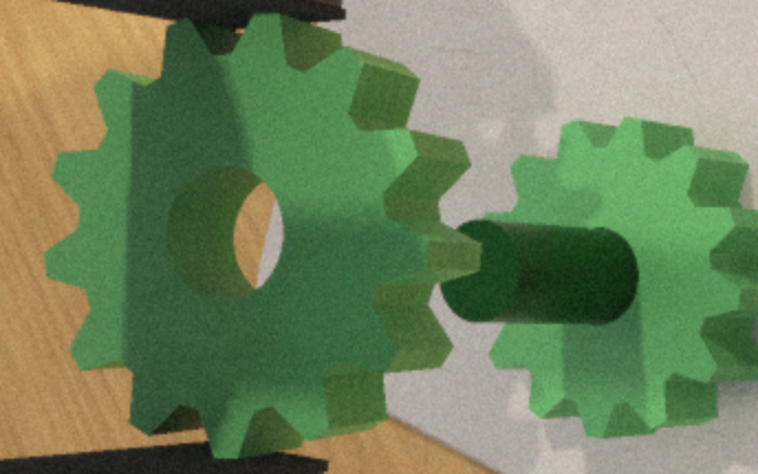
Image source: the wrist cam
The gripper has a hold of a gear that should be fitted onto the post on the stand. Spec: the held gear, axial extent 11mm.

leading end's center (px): (288, 237)
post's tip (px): (477, 271)
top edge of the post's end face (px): (480, 219)
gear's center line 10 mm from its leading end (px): (230, 233)
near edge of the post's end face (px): (518, 273)
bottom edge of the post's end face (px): (474, 323)
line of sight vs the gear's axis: 29 degrees
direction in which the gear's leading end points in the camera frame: [0.45, 0.03, 0.89]
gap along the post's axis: 0.0322 m
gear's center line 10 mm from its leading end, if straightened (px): (204, 232)
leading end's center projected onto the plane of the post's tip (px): (508, 250)
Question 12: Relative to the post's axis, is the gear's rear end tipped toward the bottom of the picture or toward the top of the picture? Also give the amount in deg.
0 degrees
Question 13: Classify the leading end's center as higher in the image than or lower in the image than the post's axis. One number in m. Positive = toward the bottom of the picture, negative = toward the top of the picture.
-0.0023
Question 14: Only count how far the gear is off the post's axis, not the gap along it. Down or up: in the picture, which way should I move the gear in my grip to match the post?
down
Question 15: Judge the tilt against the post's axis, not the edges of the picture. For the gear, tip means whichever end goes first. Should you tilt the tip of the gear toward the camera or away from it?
toward
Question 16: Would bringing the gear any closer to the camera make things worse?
Yes
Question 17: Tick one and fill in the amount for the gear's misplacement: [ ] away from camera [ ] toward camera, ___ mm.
Toward camera, 4.0 mm
